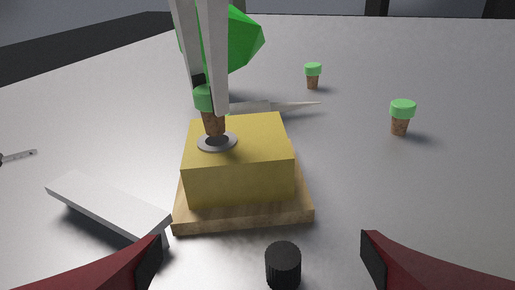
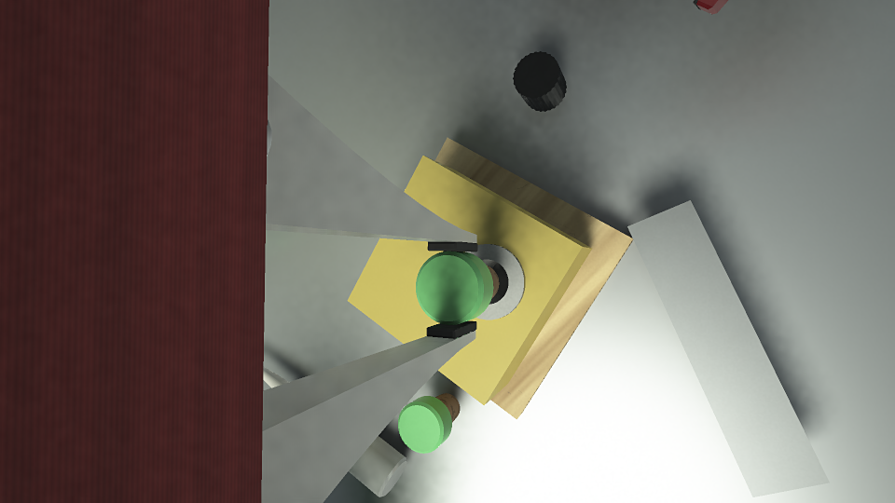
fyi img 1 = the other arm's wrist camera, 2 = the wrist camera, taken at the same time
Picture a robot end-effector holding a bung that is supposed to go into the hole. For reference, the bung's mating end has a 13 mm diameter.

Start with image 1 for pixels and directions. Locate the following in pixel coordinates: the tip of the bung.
(215, 131)

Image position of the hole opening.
(217, 140)

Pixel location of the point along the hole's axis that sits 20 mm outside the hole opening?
(212, 108)

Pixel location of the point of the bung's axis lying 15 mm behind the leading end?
(212, 107)

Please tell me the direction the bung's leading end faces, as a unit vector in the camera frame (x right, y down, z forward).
[0.06, 0.85, 0.52]

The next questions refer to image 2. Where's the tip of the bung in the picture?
(481, 283)

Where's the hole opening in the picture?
(486, 281)

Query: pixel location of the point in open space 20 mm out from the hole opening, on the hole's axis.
(463, 285)

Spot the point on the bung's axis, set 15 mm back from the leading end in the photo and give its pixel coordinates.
(462, 285)

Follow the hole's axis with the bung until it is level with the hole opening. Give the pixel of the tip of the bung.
(486, 282)

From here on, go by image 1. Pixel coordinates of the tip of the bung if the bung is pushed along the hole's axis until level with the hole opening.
(216, 140)

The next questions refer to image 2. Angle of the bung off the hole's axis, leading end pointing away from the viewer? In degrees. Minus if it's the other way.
0

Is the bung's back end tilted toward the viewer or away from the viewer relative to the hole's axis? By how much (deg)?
0°
